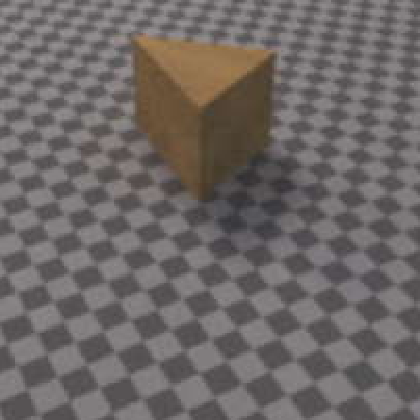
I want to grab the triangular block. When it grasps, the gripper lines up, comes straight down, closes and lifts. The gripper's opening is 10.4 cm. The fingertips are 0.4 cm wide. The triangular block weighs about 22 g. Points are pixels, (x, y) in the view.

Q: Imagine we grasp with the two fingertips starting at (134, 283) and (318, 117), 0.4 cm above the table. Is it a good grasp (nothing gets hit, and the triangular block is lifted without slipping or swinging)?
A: No.
